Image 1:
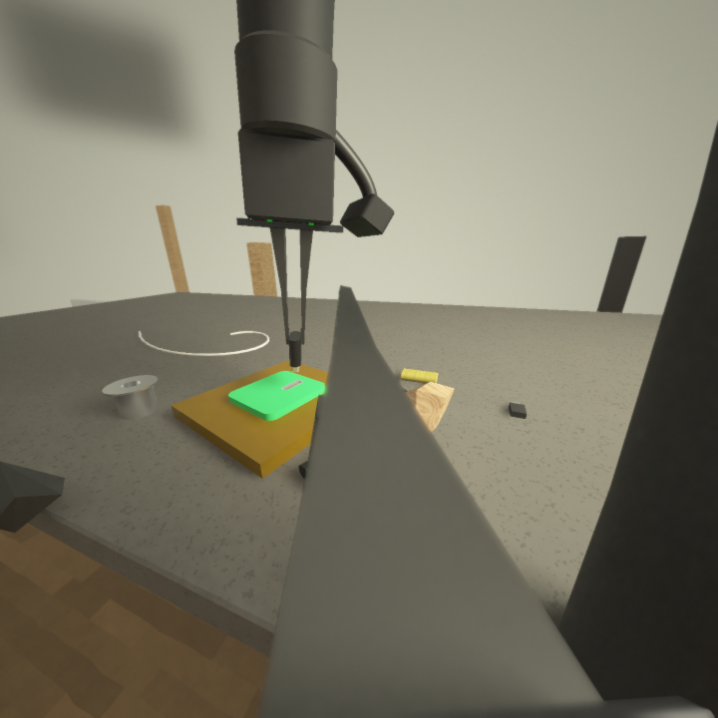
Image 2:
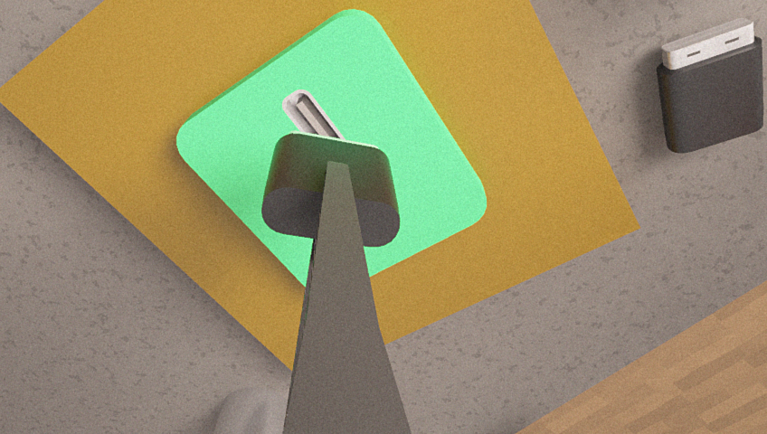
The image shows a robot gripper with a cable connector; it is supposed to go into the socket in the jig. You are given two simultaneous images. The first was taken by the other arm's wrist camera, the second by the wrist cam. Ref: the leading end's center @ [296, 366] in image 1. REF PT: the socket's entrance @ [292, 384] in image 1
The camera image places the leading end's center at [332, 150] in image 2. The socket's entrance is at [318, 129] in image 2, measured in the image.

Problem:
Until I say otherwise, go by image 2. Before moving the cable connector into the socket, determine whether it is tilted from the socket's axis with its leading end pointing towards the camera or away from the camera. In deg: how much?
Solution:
away, 4°
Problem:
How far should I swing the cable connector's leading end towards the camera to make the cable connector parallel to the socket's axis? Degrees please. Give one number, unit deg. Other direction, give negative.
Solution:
4
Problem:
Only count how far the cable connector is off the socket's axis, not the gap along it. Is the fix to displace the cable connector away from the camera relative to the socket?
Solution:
Yes
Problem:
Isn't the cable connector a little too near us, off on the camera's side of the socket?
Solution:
Yes
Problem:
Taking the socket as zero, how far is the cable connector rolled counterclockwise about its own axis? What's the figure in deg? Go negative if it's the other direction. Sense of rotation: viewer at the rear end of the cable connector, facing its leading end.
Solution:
44
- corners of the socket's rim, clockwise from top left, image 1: [281, 388], [298, 380], [303, 381], [286, 390]
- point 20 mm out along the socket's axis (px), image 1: [290, 369]
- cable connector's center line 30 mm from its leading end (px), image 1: [295, 341]
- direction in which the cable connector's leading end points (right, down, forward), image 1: [-0.07, 0.91, 0.41]
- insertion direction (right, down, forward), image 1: [0.01, 0.93, 0.36]
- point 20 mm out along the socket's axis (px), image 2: [311, 159]
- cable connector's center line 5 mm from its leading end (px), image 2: [332, 158]
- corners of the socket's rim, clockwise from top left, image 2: [282, 103], [303, 89], [352, 154], [332, 166]
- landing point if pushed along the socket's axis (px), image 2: [339, 114]
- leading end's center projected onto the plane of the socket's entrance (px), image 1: [298, 386]
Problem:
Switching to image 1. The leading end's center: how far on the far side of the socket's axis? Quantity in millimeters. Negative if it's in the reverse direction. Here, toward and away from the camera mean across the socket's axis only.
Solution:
-6.1
